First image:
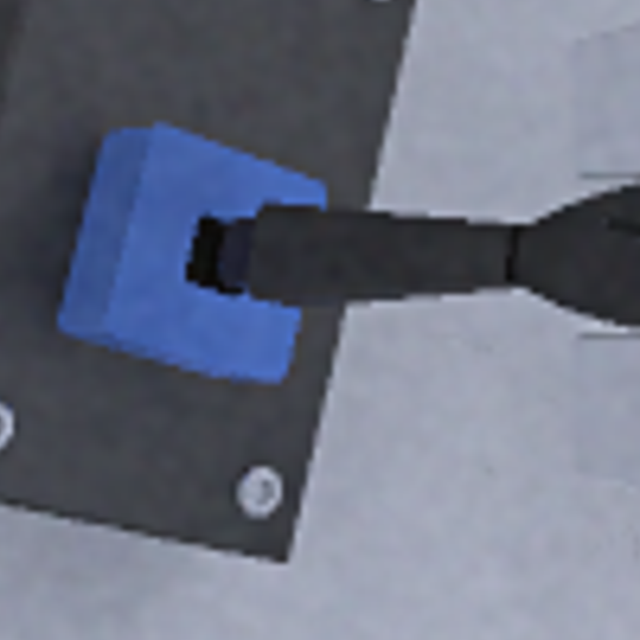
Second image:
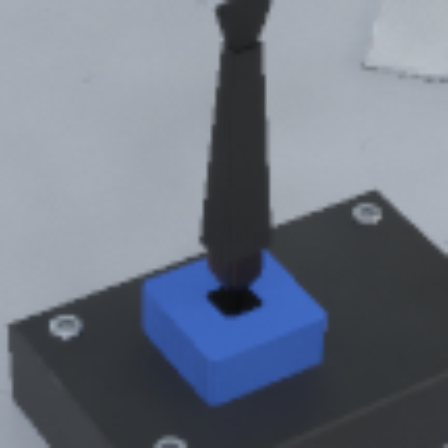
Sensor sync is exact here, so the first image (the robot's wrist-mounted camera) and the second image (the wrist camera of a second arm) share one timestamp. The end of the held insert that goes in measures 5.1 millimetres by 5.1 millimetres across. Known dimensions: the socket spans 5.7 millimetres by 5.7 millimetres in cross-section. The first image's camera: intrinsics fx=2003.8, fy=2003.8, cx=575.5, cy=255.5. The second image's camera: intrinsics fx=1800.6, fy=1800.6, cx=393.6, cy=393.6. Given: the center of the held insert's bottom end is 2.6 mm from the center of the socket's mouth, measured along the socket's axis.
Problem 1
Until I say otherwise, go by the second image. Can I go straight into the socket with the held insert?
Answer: Not yet. Roll the held insert 4.1 degrees clockwise, as seen from its back end. Then slide it straight in.
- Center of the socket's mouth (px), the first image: [221, 256]
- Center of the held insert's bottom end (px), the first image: [237, 255]
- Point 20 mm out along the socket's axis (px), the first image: [371, 255]
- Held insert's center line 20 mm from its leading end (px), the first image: [390, 255]
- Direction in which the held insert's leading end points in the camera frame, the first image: [-0.67, 0.00, 0.74]
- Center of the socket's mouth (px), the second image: [234, 299]
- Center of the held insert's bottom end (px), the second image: [234, 282]
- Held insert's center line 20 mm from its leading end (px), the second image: [238, 151]
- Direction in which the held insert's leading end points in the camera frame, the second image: [-0.09, 0.72, 0.69]
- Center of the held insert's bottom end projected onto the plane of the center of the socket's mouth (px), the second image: [234, 298]
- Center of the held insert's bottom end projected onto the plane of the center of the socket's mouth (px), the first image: [219, 255]
